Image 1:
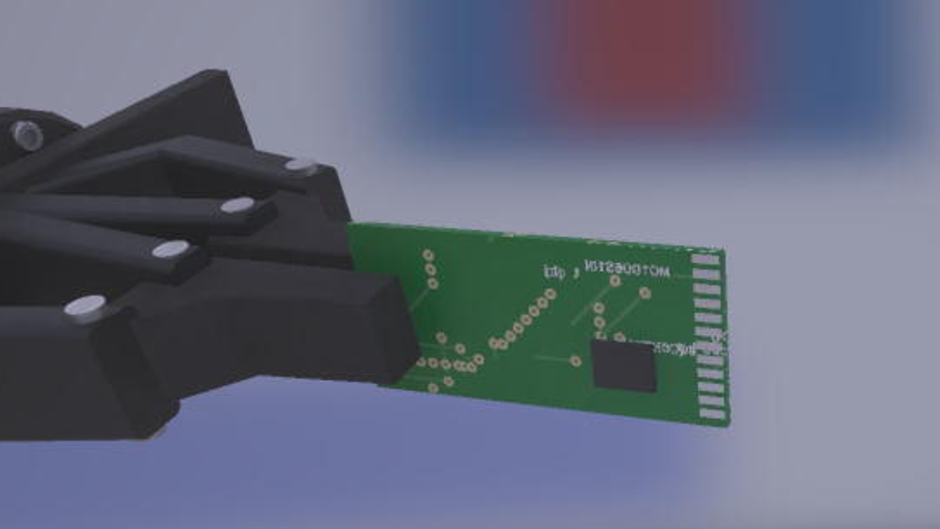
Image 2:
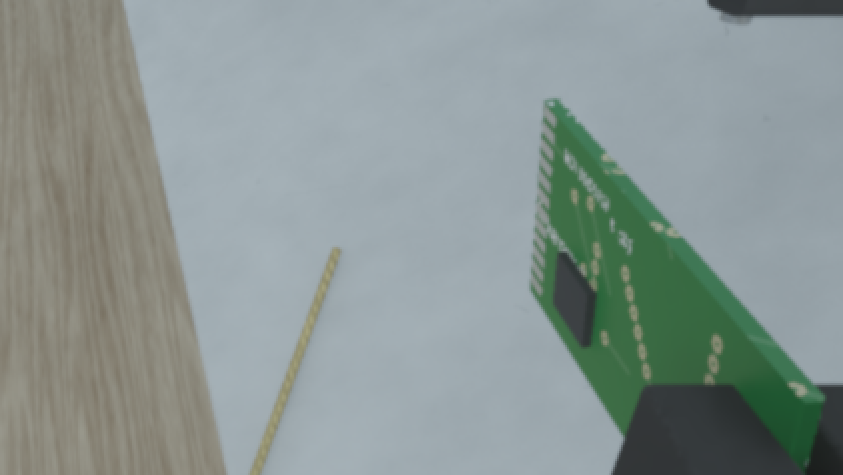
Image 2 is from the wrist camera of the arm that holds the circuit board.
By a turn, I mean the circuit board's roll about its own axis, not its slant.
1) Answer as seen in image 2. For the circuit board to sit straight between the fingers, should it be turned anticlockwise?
no
